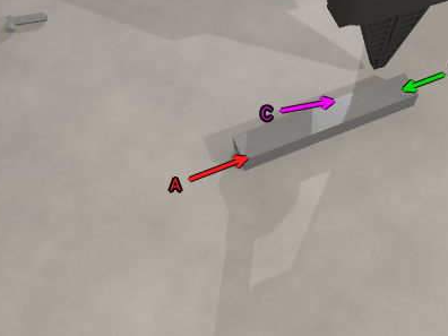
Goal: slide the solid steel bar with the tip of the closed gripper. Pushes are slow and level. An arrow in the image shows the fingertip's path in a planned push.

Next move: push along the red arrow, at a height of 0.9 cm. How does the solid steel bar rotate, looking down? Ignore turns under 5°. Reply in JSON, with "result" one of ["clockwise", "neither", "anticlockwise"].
{"result": "neither"}
